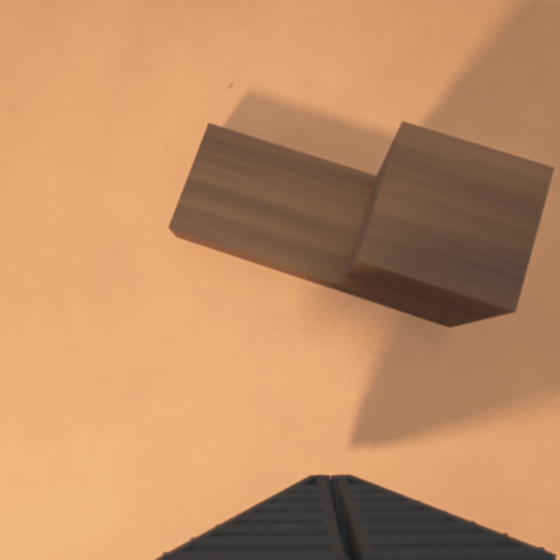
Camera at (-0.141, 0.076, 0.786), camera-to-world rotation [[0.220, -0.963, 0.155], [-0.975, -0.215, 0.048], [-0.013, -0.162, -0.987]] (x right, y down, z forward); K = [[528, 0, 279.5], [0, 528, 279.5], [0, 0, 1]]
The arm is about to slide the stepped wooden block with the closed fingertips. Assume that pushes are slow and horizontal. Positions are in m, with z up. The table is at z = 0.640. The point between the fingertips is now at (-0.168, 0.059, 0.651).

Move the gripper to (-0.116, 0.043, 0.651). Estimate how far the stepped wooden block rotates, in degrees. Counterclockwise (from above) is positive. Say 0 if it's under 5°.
13

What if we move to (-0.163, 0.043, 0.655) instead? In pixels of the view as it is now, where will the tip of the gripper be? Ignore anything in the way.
(402, 488)

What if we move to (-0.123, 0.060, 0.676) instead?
(382, 299)

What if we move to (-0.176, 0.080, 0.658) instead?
(235, 513)
